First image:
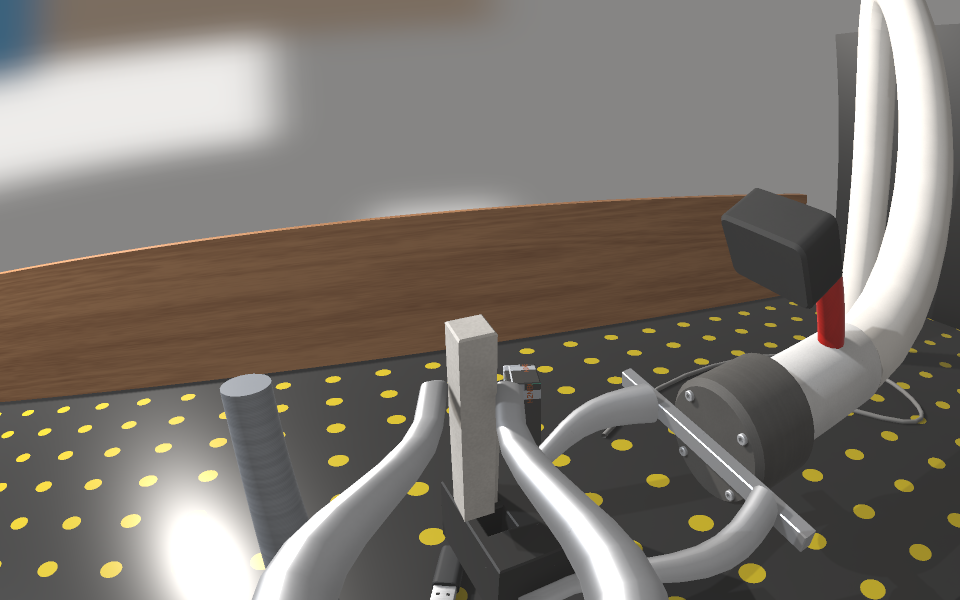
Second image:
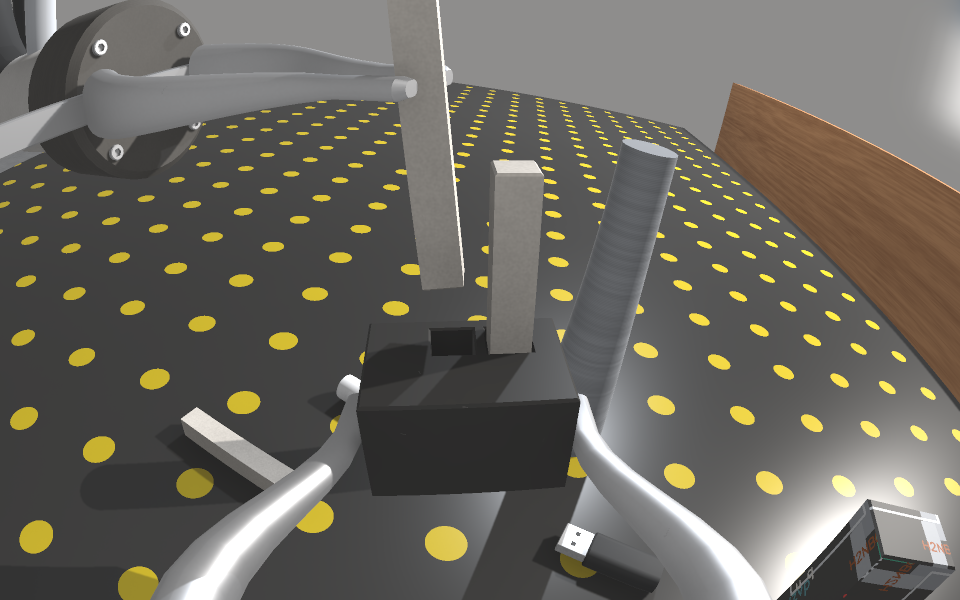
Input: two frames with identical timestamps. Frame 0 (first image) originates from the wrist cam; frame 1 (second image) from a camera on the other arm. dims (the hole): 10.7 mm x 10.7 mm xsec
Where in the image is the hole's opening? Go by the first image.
x=495, y=520
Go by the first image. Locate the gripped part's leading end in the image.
x=473, y=507
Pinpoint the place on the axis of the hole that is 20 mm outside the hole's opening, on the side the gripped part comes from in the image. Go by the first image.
x=497, y=477
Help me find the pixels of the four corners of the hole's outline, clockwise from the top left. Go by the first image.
x=475, y=515, x=502, y=505, x=517, y=525, x=488, y=535
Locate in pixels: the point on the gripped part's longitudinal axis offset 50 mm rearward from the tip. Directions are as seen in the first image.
x=471, y=386
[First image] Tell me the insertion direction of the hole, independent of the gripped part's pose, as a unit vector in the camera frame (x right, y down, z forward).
[-0.01, 0.92, 0.40]
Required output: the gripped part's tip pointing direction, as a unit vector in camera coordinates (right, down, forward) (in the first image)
[0.00, 0.87, 0.49]
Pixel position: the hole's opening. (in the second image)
x=452, y=341
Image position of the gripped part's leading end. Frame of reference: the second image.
x=444, y=280
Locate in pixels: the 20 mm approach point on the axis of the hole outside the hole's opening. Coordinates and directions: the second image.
x=451, y=268
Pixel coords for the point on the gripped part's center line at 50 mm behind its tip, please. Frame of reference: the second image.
x=421, y=75
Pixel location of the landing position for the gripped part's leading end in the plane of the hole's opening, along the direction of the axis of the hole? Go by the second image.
x=445, y=320
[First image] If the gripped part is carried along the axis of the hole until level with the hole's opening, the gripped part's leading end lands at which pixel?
x=473, y=531
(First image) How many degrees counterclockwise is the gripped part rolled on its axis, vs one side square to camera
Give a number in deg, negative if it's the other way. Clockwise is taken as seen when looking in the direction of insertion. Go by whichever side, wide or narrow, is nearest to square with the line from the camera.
20
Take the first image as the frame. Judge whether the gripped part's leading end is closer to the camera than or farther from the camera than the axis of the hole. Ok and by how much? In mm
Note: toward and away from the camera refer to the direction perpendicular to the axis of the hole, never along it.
Closer, 5.4 mm
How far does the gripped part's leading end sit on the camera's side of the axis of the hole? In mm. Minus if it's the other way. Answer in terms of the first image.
5.4
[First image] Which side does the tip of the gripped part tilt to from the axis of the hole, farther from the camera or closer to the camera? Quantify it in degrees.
Farther, 6°
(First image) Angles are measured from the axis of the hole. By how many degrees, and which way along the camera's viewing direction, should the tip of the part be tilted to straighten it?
6° toward the camera
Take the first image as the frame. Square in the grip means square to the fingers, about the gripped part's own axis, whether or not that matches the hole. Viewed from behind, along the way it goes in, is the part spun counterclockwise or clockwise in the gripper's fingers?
counterclockwise
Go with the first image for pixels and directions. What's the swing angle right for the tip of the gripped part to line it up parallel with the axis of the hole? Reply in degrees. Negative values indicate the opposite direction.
-1
